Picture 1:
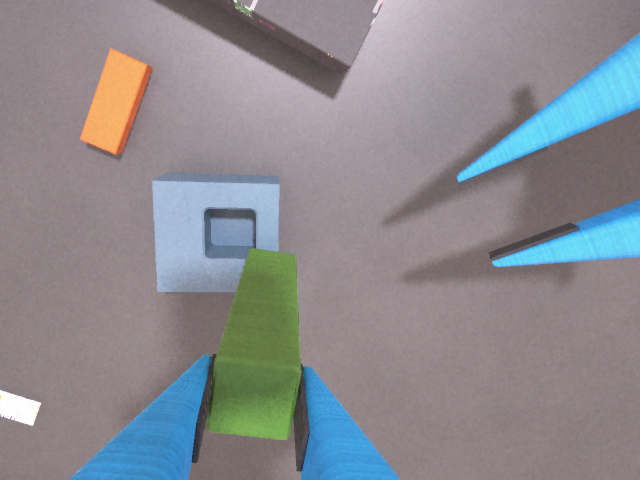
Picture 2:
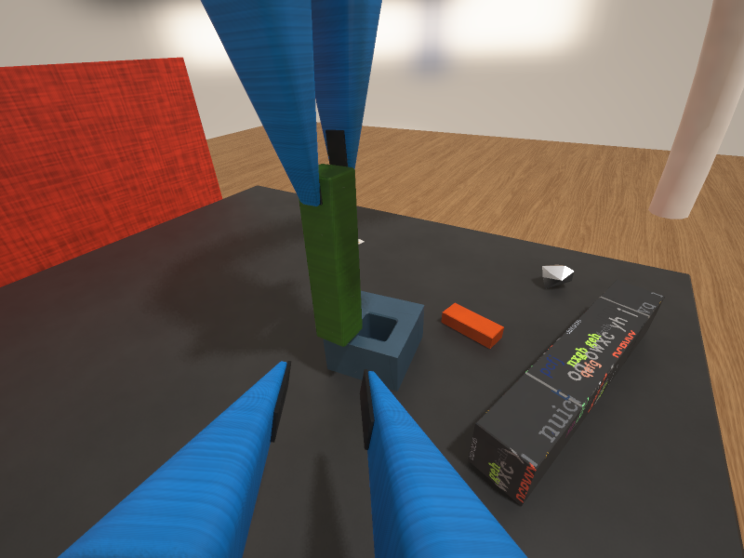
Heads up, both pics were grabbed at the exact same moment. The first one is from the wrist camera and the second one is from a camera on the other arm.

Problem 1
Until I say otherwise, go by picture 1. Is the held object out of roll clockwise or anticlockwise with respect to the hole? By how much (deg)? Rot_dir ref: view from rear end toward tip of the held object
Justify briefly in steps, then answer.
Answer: Across its tip, its midline runs from x=248, y=269 to x=291, y=276
Matched to the hole, that would run from x=247, y=272 to x=291, y=273
So it's rolled about 8° clockwise
So: 8° clockwise
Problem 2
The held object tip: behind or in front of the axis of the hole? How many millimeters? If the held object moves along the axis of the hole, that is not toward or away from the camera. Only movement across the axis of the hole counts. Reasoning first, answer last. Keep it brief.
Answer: Picture 1: tip at x=269, y=273, hole at x=230, y=234
Picture 2: tip at x=340, y=332, hole at x=375, y=325
Let g be the gap along the axis, d the offset away from picture 1's camera, and s the offset to the right in picture 1
s ≈ 21.1 mm
In picture 1 it looks 11.2 mm out along the axis: 0.25 g + 0.95 d - 0.18 s = 11.2
In picture 2 it looks -3.4 mm out along the axis: 0.76 g + 0.35 d - 0.55 s = -3.4
Solving: g = 4.0 mm, d = 14.7 mm
So: 14.7 mm behind
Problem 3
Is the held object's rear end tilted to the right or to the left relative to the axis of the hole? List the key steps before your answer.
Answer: Tip at x=269, y=273
50 mm back along its center line: x=264, y=315
If it were straight, that would be at x=269, y=315
The difference has a component of 4.9 px to the left
At about 2.68 px/mm, that's 4.9 / 2.68 = 1.8 mm
Its rear end leans asin(1.8 / 50) = 2° that way, so its tip points to the right
So: left
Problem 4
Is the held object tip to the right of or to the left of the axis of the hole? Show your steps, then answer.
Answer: Tip at x=269, y=273, hole at x=230, y=234
Gap along the axis ≈ 3.9 mm
Pushed straight in, it lands at x=269, y=270
Its miss has a component of 44.6 px to the right
Scale that way ≈ 2.12 px/mm
Offset = 44.6 / 2.12 = 21.0 mm
So: right
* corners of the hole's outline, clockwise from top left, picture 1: x=203, y=209, x=256, y=210, x=255, y=259, x=204, y=258
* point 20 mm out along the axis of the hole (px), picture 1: x=226, y=246
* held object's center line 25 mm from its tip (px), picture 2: x=337, y=301
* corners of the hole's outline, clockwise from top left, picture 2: x=366, y=311, x=397, y=319, x=385, y=341, x=352, y=332
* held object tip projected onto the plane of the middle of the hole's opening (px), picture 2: x=340, y=336
